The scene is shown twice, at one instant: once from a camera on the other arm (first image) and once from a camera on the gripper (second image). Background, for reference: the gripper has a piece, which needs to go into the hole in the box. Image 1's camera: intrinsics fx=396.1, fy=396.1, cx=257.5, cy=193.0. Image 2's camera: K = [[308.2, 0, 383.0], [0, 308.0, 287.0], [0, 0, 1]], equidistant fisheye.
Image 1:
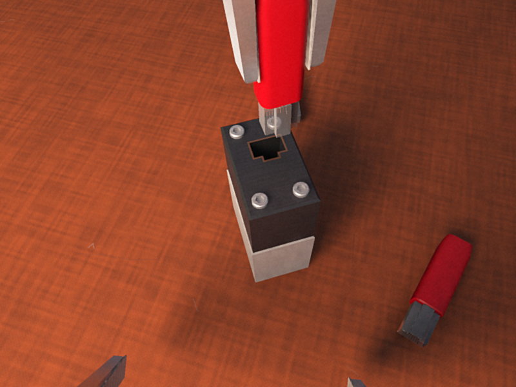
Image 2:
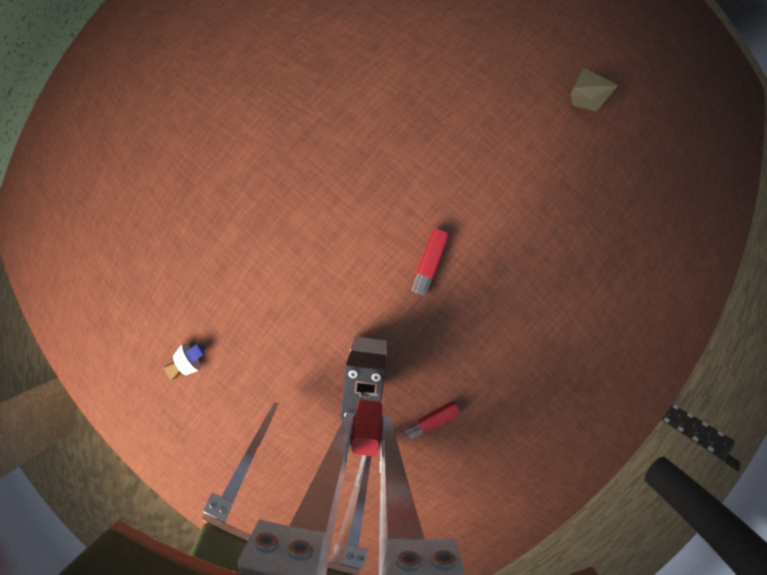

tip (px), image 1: (278, 124)
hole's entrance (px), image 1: (267, 146)
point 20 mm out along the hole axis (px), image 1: (266, 110)
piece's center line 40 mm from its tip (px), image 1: (278, 25)
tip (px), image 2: (371, 397)
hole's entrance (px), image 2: (365, 388)
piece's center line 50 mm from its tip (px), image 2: (365, 442)
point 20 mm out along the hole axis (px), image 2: (363, 402)
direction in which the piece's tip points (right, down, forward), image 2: [0.02, -0.10, 0.99]
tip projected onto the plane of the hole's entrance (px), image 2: (371, 389)
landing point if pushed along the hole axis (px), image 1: (277, 144)
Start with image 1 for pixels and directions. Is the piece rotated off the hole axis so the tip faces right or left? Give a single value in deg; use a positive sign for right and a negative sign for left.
1
